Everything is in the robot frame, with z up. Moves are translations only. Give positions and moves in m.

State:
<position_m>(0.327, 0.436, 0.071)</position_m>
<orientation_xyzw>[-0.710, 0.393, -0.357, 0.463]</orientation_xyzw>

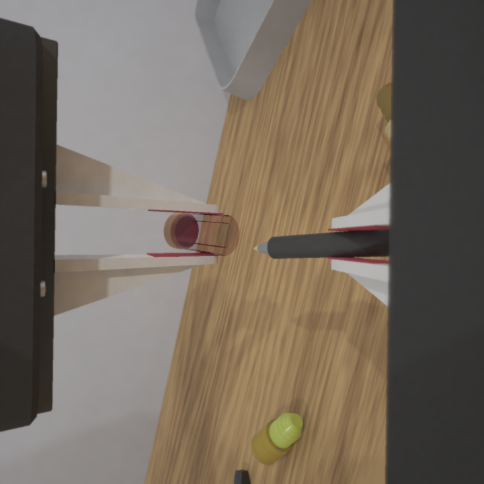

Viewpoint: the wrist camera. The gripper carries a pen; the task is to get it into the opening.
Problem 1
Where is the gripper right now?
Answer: (0.327, 0.436, 0.071)

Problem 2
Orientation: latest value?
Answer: [-0.710, 0.393, -0.357, 0.463]

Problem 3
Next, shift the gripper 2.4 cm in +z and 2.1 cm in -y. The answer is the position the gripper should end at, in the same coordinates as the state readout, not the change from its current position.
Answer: (0.327, 0.415, 0.095)
